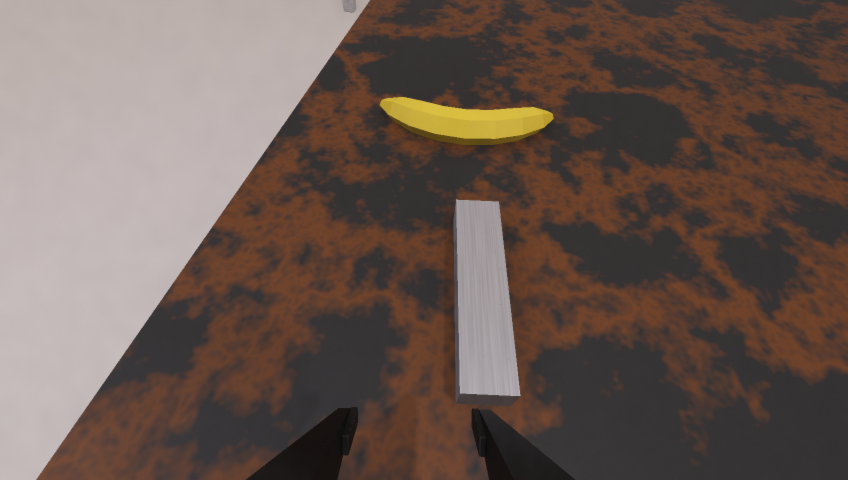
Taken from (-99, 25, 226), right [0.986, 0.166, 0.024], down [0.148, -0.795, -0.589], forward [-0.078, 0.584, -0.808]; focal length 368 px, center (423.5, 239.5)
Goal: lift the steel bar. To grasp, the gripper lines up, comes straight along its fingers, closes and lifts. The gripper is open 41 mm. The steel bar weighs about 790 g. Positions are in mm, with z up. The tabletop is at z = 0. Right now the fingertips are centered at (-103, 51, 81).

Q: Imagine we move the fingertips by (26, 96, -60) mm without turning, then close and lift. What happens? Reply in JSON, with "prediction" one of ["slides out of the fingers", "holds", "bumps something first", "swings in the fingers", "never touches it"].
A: {"prediction": "holds"}
